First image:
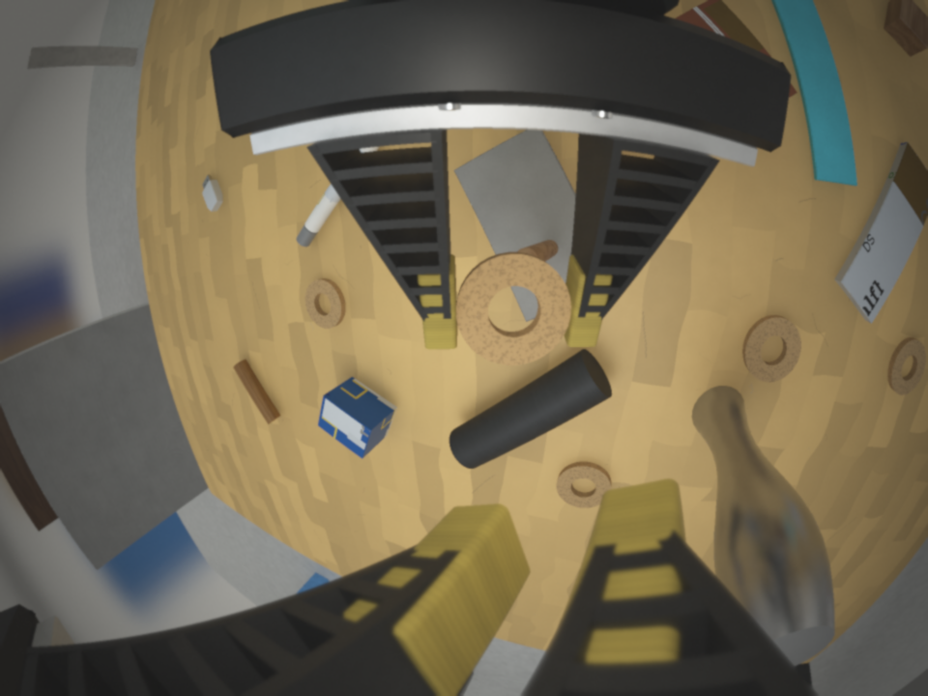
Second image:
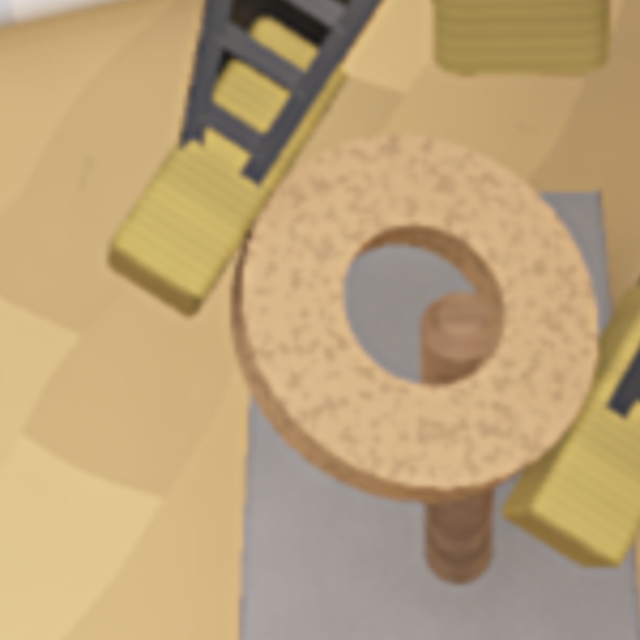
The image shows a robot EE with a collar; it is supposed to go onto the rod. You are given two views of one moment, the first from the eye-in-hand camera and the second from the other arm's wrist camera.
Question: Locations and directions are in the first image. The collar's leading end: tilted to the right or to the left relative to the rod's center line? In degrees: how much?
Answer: left, 22.0 deg
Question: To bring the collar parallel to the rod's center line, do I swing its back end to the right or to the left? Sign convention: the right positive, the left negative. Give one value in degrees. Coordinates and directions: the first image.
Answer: -22.0
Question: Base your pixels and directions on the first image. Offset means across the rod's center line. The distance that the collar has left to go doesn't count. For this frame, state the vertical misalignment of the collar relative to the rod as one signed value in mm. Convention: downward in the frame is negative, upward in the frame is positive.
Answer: -12.8 mm
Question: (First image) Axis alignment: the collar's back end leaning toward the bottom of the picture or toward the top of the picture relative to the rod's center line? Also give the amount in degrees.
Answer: down, 1.4 deg
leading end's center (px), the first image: [512, 307]
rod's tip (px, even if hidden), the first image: [524, 260]
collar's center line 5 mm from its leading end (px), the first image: [514, 312]
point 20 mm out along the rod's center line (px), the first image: [509, 268]
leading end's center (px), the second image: [408, 323]
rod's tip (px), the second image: [460, 315]
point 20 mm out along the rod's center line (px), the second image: [461, 202]
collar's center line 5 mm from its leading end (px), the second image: [424, 304]
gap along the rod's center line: 16.6 mm
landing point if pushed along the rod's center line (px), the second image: [410, 413]
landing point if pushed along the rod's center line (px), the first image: [524, 296]
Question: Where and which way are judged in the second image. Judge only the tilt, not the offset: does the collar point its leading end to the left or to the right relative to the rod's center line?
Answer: left
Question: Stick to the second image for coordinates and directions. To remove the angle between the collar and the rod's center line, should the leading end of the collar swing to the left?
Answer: no
